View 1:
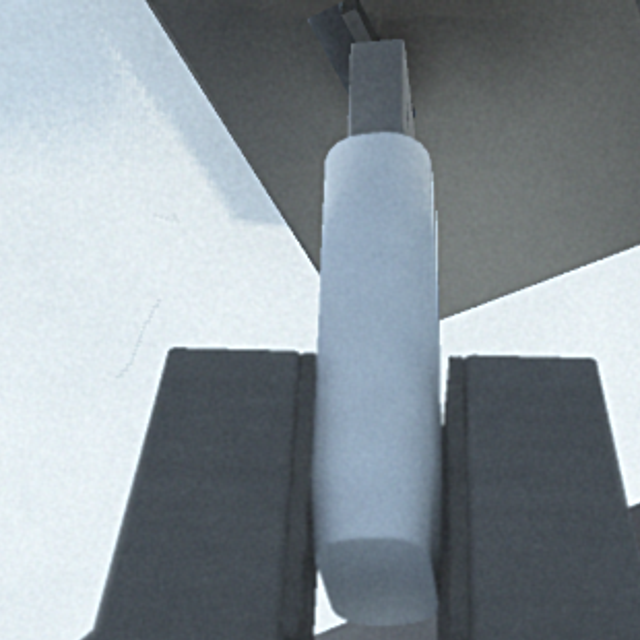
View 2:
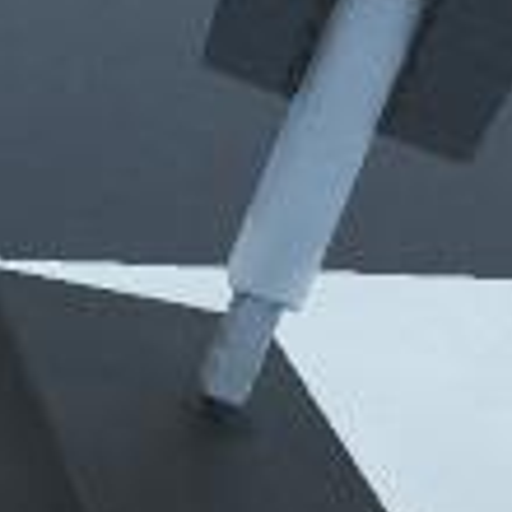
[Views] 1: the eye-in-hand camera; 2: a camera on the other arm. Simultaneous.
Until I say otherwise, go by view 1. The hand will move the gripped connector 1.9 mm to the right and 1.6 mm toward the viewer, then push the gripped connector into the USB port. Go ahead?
No. That move goes the wrong way. Tilt the gripped connector's tail end 13.5° toward the viewer, pivoting on its tip. Turn it 19.9° anticlockwise, as seen from its tail end. Move the gripped connector 1.9 mm to the left and 1.6 mm toward the viewer. Then push it straight in.
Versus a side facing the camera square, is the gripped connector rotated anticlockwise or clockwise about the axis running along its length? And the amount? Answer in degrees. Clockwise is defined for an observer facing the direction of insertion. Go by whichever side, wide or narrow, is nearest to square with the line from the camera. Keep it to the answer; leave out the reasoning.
6.9° anticlockwise
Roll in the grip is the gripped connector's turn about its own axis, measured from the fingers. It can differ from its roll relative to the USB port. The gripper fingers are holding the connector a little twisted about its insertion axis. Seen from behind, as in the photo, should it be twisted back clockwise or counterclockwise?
Clockwise
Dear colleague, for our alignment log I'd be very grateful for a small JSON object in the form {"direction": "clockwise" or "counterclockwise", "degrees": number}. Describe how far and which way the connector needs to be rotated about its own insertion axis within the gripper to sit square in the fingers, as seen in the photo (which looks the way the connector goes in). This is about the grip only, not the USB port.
{"direction": "clockwise", "degrees": 7.3}
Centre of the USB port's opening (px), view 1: (364, 68)
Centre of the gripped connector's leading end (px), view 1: (384, 95)
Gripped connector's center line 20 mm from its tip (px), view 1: (382, 269)
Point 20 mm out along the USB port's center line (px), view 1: (356, 192)
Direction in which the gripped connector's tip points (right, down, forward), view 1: [0.01, -0.86, 0.51]
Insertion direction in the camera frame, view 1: [0.02, -0.71, 0.70]
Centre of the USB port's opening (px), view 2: (229, 414)
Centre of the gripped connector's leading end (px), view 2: (221, 391)
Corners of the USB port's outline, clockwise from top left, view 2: (195, 384), (233, 391), (265, 446), (226, 439)
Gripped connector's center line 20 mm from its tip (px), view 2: (288, 225)
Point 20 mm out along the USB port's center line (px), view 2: (295, 257)
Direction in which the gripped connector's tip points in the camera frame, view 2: [-0.33, 0.92, 0.23]
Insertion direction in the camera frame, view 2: [-0.27, 0.85, 0.45]
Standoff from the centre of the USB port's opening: 1.5 mm
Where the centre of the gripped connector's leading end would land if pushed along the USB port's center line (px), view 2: (216, 402)
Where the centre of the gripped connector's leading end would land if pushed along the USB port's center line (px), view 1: (385, 87)
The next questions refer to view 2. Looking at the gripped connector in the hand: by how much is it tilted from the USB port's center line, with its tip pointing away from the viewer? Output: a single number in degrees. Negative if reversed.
-13.6
